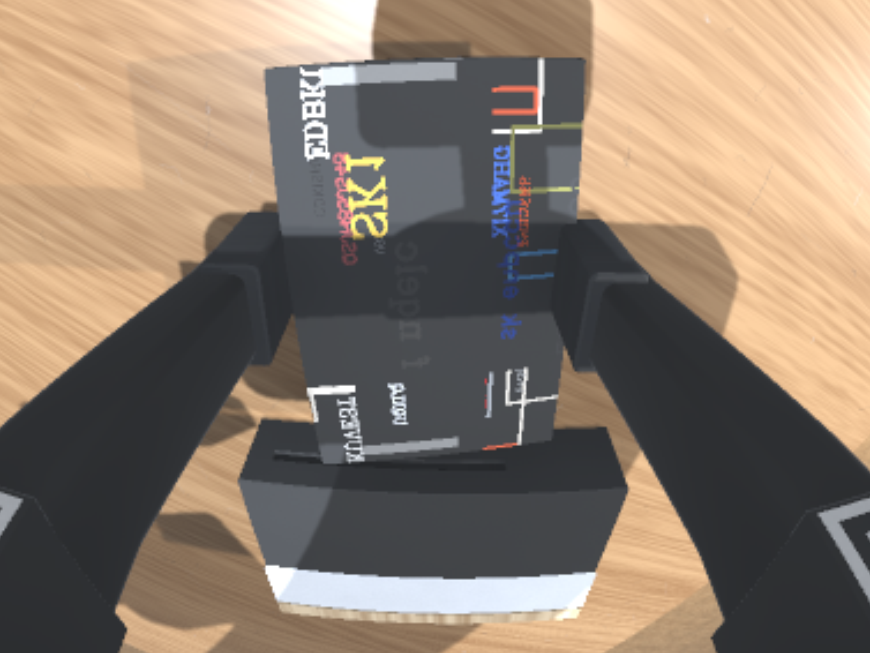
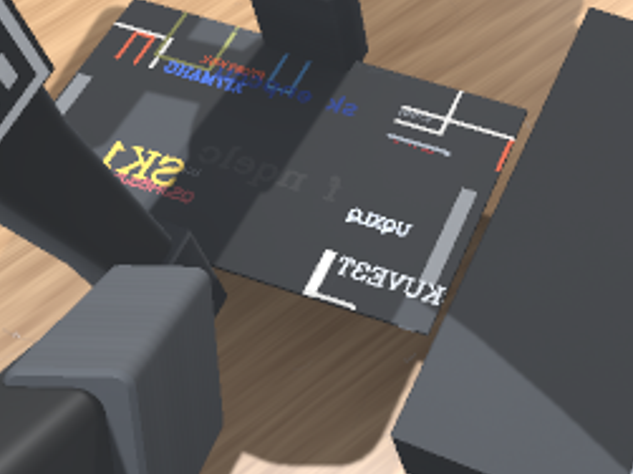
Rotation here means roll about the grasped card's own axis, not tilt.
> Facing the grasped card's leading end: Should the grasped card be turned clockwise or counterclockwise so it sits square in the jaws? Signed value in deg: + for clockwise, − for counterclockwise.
-7
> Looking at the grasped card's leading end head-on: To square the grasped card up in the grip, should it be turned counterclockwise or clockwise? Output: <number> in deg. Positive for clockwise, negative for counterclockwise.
-7
